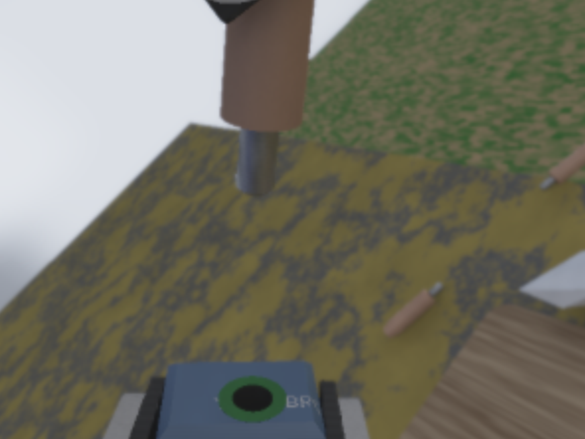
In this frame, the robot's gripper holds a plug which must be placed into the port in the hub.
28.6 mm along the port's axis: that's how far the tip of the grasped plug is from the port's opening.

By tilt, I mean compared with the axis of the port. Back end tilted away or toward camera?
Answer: toward
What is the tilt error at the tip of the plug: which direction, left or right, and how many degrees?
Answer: Left, 3°
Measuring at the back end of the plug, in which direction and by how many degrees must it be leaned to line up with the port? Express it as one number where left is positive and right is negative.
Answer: +3°
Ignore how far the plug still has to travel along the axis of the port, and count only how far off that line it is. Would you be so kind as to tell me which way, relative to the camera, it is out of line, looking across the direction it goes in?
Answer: Away from the camera
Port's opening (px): (252, 398)
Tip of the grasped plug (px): (254, 190)
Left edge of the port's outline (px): (232, 397)
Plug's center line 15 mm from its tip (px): (263, 89)
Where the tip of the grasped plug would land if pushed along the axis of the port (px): (248, 363)
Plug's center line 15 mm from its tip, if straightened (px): (258, 88)
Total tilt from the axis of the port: 4 degrees
